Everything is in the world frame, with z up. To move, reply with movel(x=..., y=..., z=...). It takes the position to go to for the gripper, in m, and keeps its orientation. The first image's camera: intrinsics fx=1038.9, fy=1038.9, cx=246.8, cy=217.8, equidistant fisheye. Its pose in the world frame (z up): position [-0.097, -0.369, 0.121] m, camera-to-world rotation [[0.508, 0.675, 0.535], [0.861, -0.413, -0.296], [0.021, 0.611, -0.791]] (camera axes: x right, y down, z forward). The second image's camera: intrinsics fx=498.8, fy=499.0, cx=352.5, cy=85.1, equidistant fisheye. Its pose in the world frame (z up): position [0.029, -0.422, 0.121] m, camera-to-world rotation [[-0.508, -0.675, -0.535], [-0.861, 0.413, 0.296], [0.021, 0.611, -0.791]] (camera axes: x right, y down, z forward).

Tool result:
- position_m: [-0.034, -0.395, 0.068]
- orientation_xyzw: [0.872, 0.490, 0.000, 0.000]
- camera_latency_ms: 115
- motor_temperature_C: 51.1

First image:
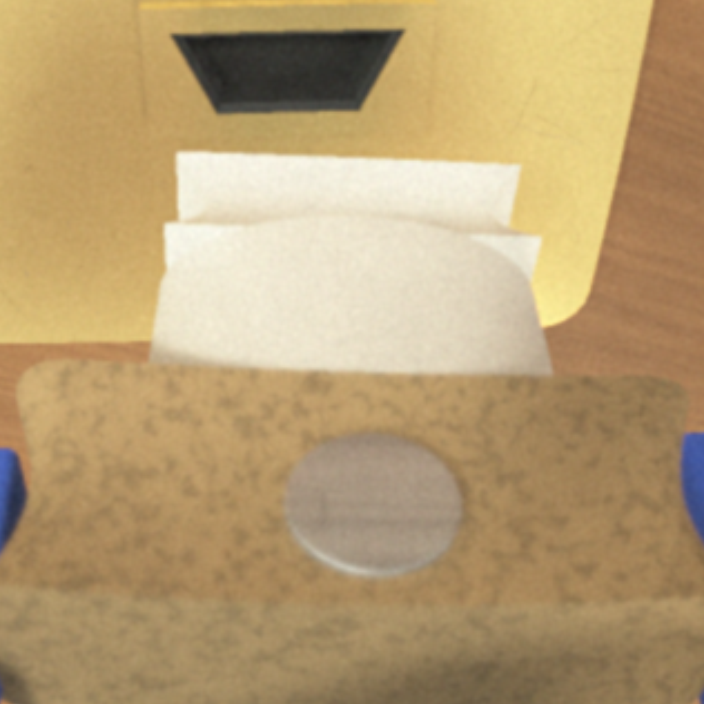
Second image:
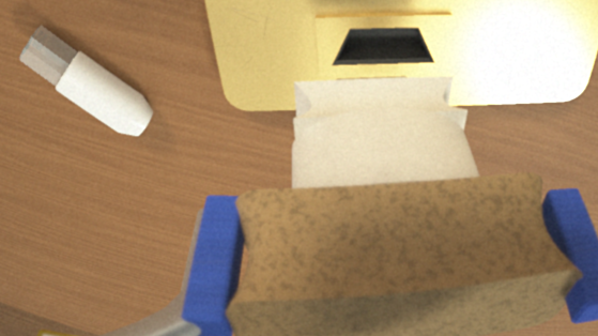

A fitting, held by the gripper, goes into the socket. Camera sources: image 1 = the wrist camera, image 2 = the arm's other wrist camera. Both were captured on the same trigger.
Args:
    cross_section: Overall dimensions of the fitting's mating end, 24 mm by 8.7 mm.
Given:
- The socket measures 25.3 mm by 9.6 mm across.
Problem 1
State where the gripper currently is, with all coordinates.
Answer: [-0.034, -0.395, 0.068]

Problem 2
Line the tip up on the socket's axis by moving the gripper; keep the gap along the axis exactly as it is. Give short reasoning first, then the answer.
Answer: Now at [-0.034, -0.395, 0.068]
Move by [-0.004, -0.003, 0.000]
x: -0.034 - 0.004 = -0.038
y: -0.395 - 0.003 = -0.398
z: 0.068 + 0.000 = 0.068
Answer: movel(x=-0.038, y=-0.398, z=0.068)

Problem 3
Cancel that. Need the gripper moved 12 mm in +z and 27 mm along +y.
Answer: movel(x=-0.034, y=-0.368, z=0.080)
